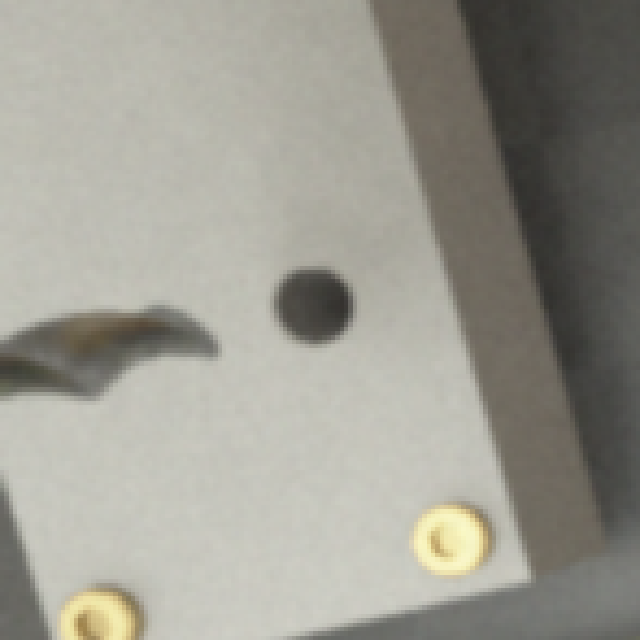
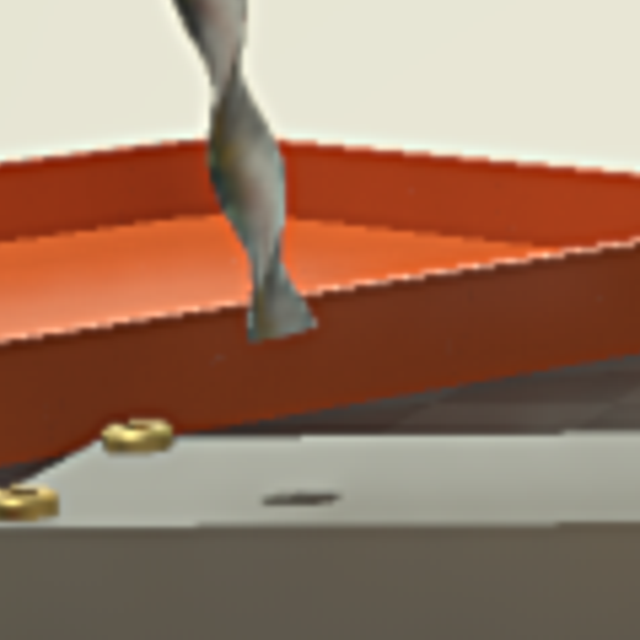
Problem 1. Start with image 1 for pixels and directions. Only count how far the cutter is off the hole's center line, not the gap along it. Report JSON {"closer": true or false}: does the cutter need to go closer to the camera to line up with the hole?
{"closer": true}

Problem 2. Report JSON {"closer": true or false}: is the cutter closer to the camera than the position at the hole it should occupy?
{"closer": false}

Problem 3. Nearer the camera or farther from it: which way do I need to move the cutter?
Nearer the camera.

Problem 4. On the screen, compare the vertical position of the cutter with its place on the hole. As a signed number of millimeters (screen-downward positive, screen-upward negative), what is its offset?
+2.0 mm

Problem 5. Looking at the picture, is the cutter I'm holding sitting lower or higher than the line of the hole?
lower

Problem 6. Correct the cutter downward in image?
No

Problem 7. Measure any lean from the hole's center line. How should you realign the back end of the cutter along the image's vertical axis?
Tilt it up

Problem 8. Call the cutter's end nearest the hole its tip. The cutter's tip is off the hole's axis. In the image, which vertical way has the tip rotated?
Up

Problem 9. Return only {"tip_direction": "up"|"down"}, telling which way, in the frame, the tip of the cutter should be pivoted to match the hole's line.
{"tip_direction": "down"}

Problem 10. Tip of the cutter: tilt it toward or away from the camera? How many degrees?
Toward, 3°
